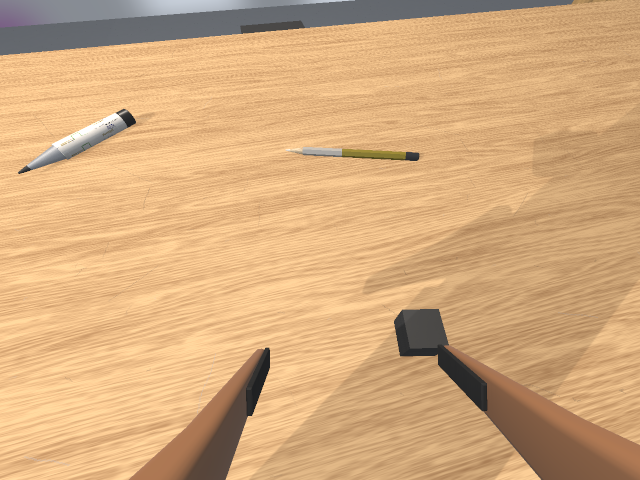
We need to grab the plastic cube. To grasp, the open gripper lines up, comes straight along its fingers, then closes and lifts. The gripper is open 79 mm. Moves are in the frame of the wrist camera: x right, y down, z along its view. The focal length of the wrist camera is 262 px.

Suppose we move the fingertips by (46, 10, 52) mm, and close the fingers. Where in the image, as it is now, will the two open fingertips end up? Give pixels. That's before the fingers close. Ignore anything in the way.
(353, 337) and (470, 335)

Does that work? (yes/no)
yes

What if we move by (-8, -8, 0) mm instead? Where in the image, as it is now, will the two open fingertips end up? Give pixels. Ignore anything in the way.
(252, 340) and (419, 337)

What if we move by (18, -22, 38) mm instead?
(310, 293) and (438, 291)
